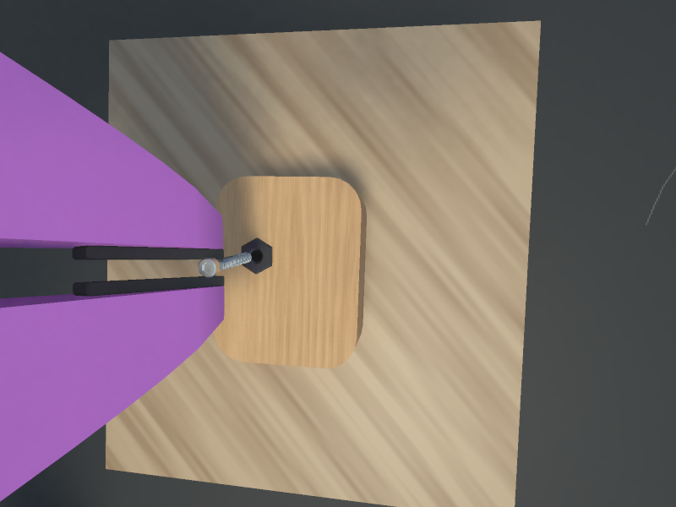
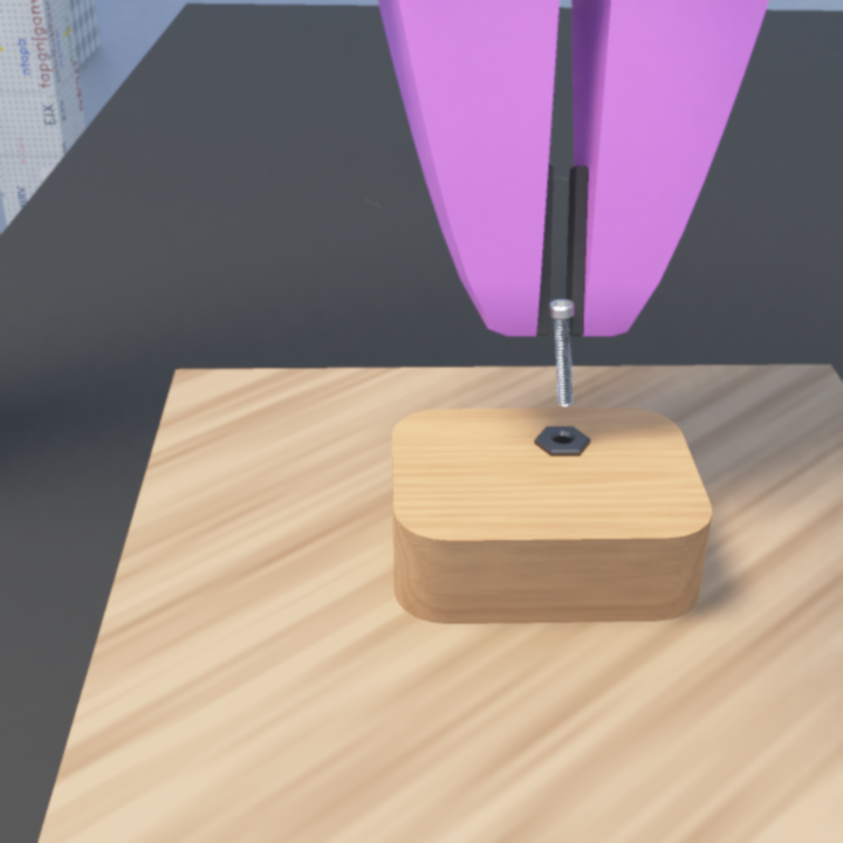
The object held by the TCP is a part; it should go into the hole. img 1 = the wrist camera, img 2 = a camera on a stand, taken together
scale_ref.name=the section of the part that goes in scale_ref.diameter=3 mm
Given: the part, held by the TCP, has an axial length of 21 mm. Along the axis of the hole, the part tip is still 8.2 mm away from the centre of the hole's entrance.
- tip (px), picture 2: [565, 403]
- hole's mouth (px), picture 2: [562, 437]
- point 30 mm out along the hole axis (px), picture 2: [573, 299]
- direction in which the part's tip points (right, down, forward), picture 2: [0.09, 0.89, 0.45]
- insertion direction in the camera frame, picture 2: [-0.01, 0.86, 0.51]
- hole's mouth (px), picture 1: [255, 256]
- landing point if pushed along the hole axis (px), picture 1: [257, 256]
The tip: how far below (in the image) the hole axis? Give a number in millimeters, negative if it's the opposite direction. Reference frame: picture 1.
+0.2
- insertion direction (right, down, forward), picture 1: [0.14, -0.04, 0.99]
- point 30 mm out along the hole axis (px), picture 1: [206, 259]
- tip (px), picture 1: [247, 257]
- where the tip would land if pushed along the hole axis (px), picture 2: [562, 439]
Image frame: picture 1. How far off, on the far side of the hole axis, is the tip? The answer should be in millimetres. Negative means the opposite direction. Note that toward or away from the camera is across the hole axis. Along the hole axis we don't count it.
-0.7
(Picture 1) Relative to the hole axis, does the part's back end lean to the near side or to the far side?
far side
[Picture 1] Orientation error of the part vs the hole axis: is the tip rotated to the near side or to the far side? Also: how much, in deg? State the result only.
near side, 5 degrees
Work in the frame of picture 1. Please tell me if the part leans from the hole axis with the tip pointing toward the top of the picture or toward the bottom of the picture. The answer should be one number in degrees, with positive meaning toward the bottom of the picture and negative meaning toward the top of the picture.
-5
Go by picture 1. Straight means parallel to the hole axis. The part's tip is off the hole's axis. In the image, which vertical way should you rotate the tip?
Down
